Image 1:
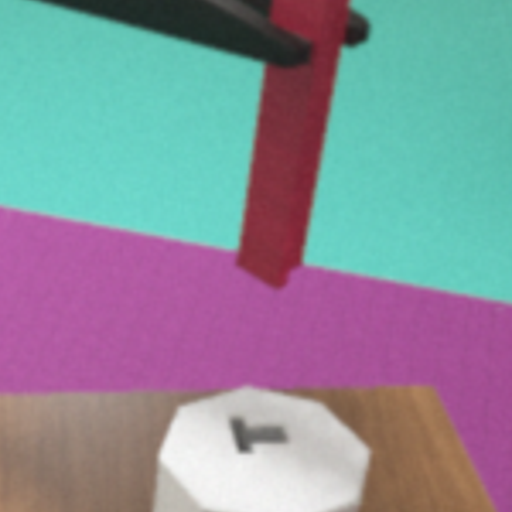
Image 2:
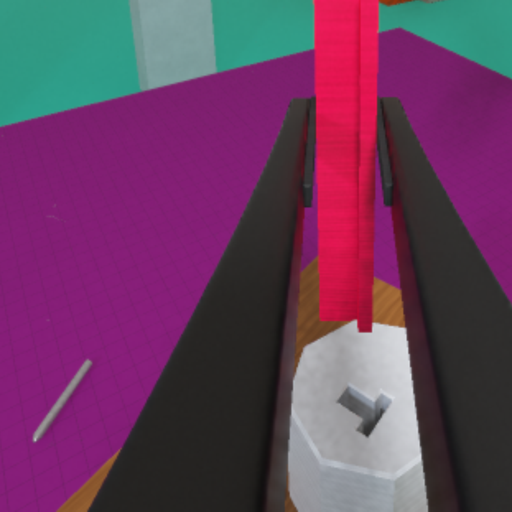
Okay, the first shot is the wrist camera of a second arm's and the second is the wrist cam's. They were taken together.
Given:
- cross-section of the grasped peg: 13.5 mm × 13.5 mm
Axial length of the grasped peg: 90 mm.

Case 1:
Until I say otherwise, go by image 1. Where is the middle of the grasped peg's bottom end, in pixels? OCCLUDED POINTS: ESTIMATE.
x=274, y=268

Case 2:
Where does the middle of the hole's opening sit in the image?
x=260, y=433

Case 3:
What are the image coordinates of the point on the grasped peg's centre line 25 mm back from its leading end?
x=290, y=176

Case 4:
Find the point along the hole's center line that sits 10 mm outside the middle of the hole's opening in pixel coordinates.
x=265, y=403

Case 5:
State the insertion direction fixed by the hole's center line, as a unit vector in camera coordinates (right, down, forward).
[-0.06, 0.79, 0.61]

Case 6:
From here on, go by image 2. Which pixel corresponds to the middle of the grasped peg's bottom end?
x=345, y=311

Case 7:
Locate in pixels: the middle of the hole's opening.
x=361, y=404

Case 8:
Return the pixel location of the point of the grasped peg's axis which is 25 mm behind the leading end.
x=345, y=233

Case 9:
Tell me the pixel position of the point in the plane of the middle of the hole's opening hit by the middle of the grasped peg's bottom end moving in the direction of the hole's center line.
x=345, y=429

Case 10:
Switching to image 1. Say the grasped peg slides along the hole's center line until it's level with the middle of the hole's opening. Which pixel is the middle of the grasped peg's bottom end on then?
x=251, y=411

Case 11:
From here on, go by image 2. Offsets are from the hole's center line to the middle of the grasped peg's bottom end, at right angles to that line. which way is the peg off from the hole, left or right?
left

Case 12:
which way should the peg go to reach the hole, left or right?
right

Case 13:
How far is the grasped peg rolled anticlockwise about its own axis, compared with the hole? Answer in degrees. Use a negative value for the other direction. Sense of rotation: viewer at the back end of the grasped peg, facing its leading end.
36

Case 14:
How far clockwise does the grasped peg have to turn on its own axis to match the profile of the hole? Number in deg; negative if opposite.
36

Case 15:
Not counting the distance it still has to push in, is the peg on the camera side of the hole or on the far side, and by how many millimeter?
On the camera side, 8 mm.

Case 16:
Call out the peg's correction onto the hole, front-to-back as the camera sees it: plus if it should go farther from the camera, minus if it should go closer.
+8 mm
